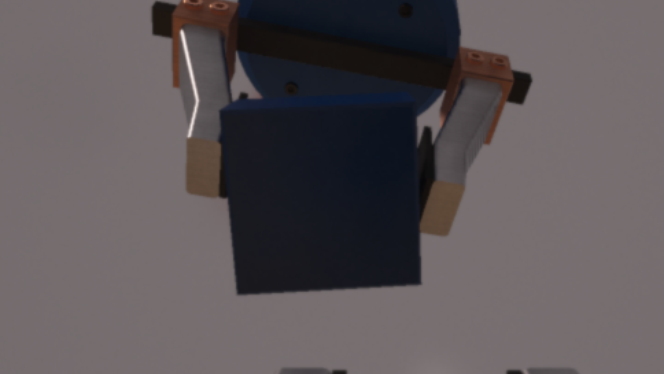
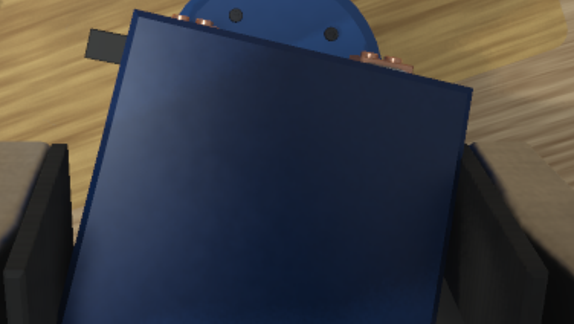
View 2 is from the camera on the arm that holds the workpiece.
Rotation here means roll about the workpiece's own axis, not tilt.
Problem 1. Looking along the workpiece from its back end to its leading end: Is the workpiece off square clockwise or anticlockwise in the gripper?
Clockwise
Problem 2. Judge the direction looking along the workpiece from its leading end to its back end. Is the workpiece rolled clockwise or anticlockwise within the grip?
Anticlockwise
